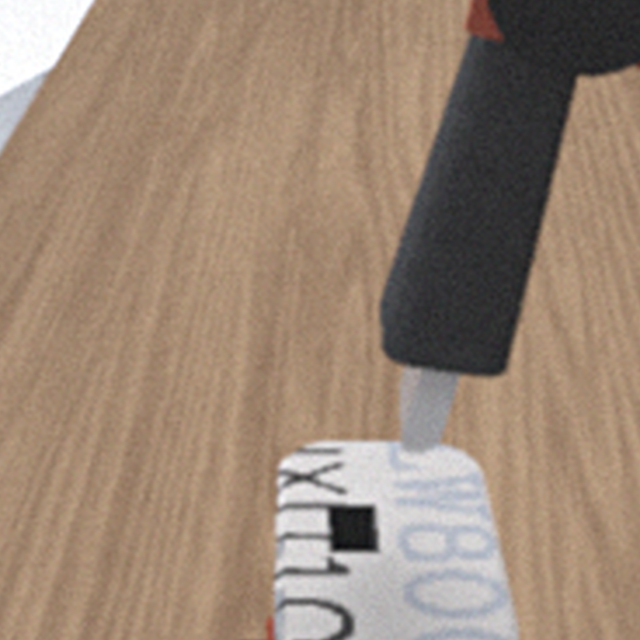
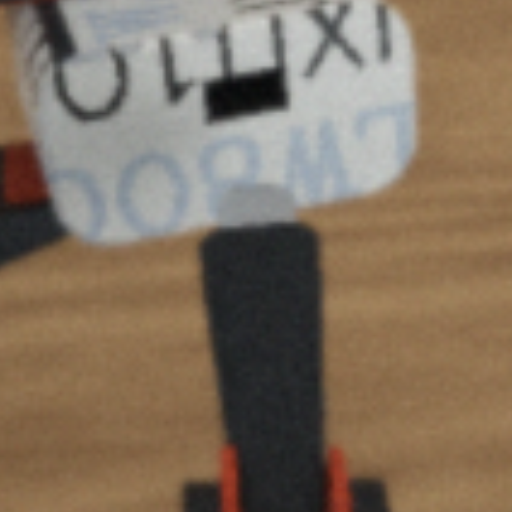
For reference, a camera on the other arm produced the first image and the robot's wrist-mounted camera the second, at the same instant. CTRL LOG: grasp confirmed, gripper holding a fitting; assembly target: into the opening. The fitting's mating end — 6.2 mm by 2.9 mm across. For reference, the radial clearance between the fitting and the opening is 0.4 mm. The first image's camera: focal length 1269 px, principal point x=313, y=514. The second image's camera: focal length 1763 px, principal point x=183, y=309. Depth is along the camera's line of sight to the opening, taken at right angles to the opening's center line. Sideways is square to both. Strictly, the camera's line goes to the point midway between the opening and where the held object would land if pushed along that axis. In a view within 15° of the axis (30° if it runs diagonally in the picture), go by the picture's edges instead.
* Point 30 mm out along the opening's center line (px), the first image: x=366, y=183
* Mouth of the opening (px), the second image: x=246, y=94
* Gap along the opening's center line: 10 mm
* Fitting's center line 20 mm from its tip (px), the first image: x=474, y=223
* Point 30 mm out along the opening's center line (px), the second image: x=340, y=255
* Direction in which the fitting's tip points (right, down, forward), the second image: [-0.02, -0.64, 0.77]
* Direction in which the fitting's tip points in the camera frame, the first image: [-0.16, 0.70, 0.70]
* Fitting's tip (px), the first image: x=412, y=438
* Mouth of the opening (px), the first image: x=352, y=527
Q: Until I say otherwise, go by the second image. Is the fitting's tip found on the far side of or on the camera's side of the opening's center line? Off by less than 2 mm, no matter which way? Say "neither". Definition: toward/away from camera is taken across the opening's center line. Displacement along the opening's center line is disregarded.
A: Far side
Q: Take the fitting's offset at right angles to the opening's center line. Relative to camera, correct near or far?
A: Near
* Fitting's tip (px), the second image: x=255, y=193
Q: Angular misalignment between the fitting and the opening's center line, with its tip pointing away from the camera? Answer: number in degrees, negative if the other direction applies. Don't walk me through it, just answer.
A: -3.9
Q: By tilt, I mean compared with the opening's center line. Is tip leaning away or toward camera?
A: toward
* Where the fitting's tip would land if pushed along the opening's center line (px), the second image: x=228, y=144
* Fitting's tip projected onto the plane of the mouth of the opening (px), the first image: x=405, y=541
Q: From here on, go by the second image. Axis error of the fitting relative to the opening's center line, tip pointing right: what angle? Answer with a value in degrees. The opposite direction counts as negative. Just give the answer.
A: 13.7
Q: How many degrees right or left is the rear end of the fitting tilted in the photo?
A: 13.7° left.
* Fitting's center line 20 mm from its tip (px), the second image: x=268, y=350
